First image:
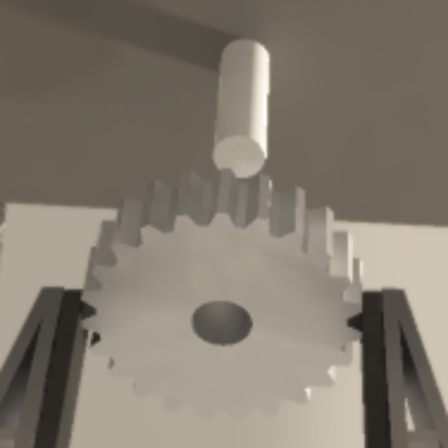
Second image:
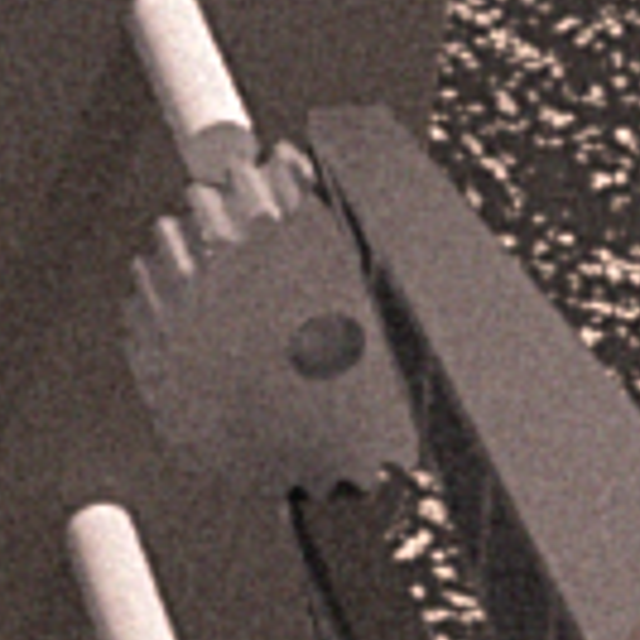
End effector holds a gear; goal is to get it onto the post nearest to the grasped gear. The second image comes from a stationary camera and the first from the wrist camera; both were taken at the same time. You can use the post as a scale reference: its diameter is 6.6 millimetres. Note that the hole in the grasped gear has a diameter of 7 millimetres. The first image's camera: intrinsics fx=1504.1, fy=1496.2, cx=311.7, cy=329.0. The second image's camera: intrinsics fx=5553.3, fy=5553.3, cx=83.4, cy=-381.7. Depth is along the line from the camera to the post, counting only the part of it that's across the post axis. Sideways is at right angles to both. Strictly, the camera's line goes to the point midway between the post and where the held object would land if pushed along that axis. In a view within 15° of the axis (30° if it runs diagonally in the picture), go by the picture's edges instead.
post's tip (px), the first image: x=239, y=157
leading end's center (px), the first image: x=225, y=277
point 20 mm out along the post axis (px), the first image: x=233, y=253
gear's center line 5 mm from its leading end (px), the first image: x=223, y=305
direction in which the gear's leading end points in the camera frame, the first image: [0.02, -0.68, 0.73]
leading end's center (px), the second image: x=300, y=294
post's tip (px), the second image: x=221, y=151
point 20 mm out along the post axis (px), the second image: x=274, y=274
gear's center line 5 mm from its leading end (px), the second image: x=316, y=327
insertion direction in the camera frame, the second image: [-0.21, -0.44, 0.87]
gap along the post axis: 22 mm
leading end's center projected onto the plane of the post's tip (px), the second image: x=241, y=158
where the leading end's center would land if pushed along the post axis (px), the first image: x=232, y=169
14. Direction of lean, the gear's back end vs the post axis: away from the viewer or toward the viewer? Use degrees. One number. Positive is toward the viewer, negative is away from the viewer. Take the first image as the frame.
-2
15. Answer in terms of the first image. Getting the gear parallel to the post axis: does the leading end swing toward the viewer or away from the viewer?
away
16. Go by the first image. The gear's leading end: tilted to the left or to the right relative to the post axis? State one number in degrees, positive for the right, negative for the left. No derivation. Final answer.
1
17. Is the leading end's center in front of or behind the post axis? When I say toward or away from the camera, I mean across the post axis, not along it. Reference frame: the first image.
behind
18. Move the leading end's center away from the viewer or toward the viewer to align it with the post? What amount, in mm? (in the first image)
toward, 2 mm
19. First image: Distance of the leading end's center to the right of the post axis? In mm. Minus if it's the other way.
-1
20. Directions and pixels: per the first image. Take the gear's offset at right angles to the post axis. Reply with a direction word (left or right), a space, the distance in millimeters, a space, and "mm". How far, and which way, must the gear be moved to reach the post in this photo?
right 1 mm
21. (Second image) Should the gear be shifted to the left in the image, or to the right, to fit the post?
It should be shifted to the left.
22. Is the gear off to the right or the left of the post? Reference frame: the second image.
It's off to the right.
